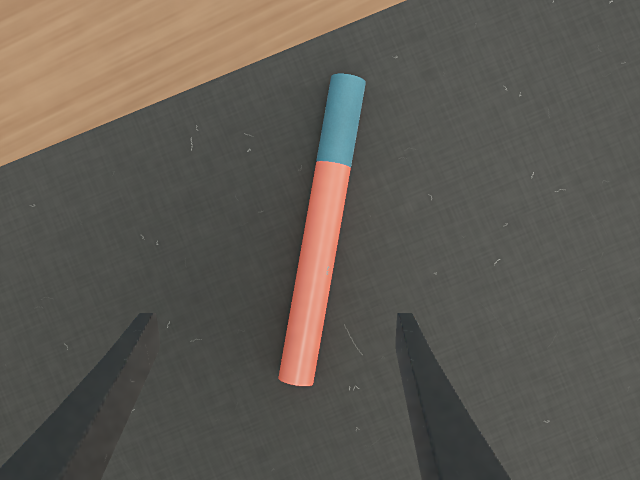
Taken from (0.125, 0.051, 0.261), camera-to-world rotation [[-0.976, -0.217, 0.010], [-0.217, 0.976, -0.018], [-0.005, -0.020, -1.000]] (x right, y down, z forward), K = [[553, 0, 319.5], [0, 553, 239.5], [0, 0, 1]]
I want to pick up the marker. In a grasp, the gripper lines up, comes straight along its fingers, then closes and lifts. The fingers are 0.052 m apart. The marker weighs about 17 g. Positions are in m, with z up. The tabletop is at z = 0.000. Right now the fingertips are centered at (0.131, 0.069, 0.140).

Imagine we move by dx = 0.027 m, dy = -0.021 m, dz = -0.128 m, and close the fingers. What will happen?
A finger hits the marker on the way in.

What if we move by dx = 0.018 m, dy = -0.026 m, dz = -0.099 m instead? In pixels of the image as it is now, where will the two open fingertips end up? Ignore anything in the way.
(201, 220) and (331, 220)

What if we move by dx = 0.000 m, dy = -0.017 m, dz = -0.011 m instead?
(187, 252) and (405, 252)
